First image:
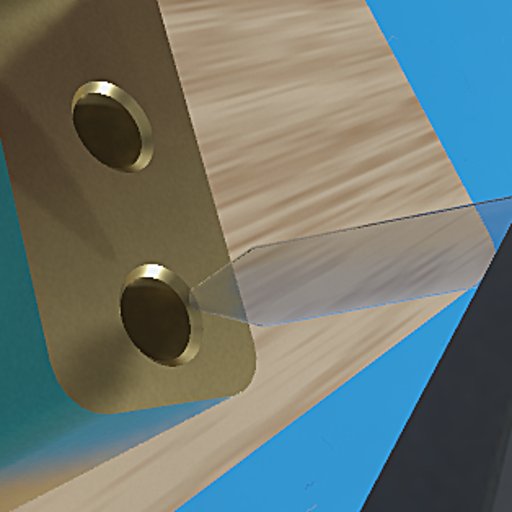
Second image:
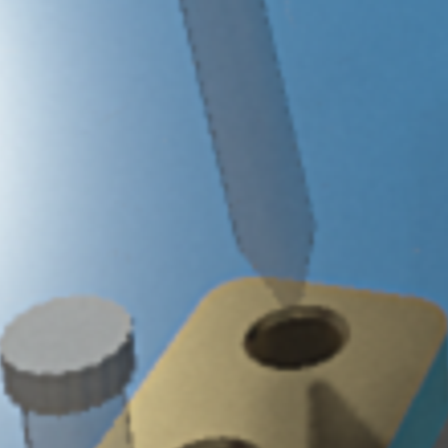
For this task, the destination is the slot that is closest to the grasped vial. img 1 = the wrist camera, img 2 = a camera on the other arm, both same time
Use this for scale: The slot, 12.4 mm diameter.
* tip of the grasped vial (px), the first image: [193, 299]
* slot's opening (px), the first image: [162, 314]
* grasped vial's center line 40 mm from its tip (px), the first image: [472, 245]
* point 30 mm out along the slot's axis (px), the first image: [326, 223]
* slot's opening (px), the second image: [297, 336]
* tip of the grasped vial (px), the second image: [292, 303]
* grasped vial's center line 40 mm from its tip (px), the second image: [227, 25]
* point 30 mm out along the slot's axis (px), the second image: [283, 152]
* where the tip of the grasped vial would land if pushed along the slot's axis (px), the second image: [294, 336]
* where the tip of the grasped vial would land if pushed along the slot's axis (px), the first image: [164, 315]

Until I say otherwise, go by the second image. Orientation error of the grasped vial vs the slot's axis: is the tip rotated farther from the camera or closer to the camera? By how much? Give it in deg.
closer, 18°

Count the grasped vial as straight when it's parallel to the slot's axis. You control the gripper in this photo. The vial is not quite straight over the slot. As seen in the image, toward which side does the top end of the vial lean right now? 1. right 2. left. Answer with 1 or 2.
2

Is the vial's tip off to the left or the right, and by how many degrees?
The right, 8°

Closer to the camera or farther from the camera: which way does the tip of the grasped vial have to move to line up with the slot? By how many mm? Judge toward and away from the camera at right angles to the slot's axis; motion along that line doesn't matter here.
closer, 0.2 mm
